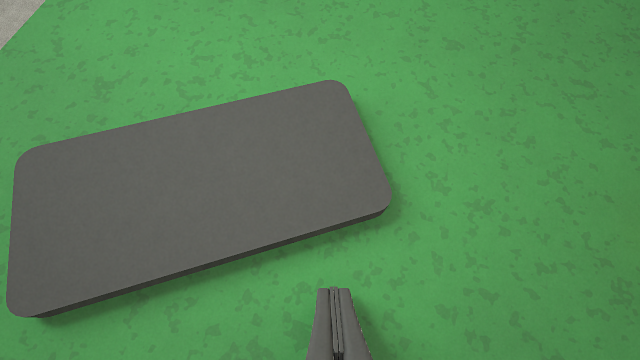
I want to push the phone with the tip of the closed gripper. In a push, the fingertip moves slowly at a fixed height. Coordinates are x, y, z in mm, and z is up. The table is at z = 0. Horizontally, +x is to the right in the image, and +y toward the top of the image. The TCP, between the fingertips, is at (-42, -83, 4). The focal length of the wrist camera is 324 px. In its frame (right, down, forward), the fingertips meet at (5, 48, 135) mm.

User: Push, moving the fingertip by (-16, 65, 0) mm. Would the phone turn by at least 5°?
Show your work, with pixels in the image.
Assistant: The push goes from (333, 295) to (299, 156).
In the image, it goes mostly up.
The center of mass is at (206, 182).
The push's line passes right of the center of mass.
Pushing up, right of the center of mass, turns it counterclockwise.
Answer: Yes

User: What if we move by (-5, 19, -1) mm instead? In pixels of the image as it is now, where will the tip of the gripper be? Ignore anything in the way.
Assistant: (321, 249)

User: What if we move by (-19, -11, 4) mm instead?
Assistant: (285, 323)
